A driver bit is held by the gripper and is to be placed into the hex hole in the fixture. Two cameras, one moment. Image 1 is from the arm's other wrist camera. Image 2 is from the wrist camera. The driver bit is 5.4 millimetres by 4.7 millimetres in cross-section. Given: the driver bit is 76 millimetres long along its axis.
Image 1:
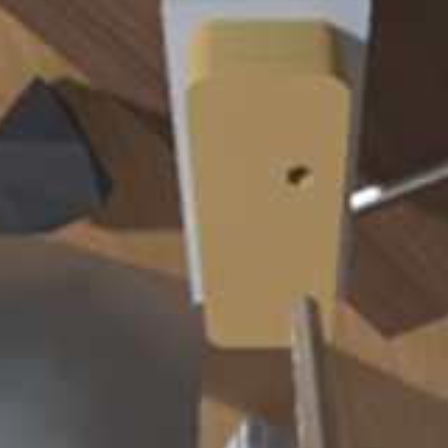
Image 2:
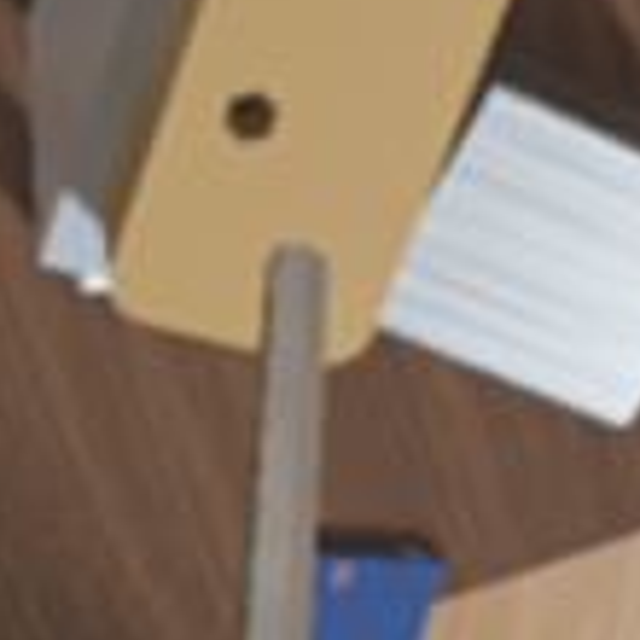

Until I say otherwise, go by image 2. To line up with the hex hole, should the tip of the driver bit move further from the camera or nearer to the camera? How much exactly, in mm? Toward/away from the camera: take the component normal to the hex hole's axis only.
Nearer, 0.1 mm

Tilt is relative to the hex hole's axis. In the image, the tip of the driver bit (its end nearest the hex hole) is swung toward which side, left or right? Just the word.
right

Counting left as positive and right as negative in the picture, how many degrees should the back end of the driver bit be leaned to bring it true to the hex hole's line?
-16°

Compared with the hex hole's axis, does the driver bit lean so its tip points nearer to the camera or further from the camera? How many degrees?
Nearer, 23 deg
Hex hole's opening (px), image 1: (300, 176)
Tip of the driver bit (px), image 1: (304, 308)
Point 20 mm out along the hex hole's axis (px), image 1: (303, 257)
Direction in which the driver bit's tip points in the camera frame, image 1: [0.03, -0.55, 0.84]
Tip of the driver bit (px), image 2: (297, 258)
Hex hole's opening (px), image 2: (250, 117)
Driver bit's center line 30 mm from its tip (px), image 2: (277, 576)
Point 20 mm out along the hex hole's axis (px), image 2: (278, 202)
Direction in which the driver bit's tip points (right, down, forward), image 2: [0.12, -0.72, 0.68]
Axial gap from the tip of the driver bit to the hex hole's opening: 31.3 mm
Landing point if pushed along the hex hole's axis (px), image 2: (251, 117)
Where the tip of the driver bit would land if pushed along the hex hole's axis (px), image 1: (299, 176)

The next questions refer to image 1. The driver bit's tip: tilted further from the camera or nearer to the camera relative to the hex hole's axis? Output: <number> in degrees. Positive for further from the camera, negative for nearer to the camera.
28

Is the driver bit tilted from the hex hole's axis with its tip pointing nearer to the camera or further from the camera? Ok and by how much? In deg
Further, 28 deg
